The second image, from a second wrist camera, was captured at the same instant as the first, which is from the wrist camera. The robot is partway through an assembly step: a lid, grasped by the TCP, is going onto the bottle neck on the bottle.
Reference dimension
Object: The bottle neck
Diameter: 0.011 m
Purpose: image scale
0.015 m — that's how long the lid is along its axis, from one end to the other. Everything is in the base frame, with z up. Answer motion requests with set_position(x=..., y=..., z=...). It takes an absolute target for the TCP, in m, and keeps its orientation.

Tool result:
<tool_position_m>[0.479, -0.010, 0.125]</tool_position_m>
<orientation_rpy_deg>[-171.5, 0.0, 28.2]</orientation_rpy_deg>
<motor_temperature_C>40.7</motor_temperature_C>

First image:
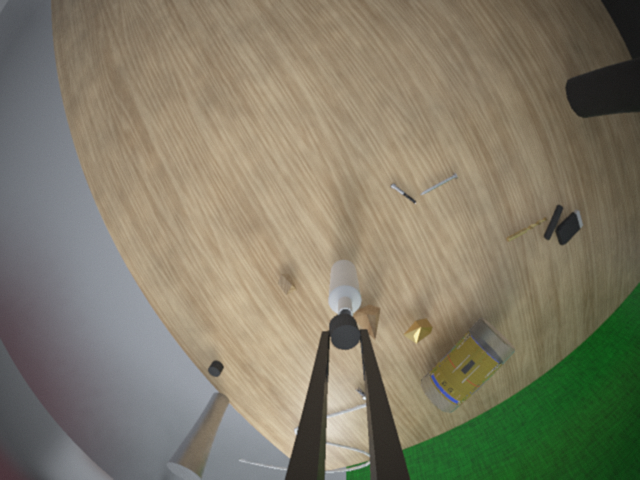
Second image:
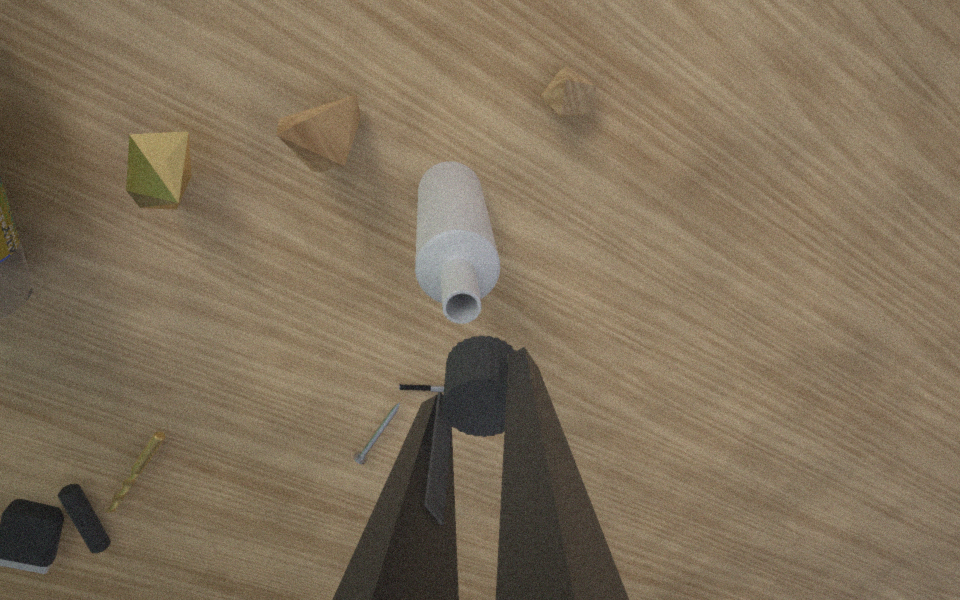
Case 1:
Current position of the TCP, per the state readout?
[0.479, -0.010, 0.125]
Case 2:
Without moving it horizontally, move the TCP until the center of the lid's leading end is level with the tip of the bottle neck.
set_position(x=0.479, y=-0.010, z=0.101)
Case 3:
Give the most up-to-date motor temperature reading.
40.7 C
